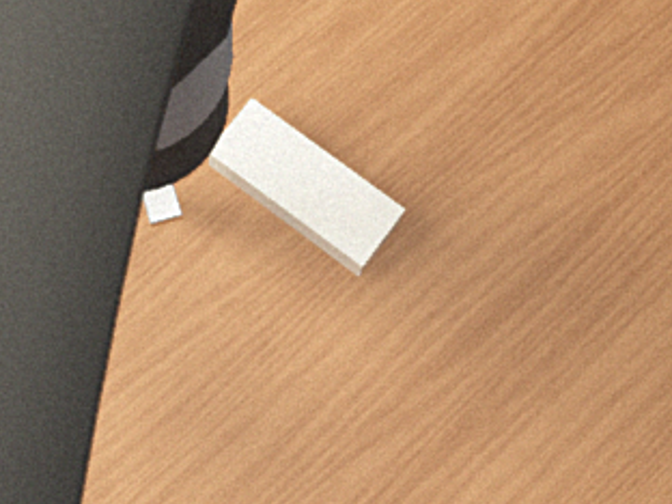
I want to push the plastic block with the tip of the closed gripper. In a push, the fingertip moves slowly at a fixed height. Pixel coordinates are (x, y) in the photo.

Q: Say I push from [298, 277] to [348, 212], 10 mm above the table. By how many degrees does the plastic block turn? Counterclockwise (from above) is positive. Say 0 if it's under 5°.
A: 25
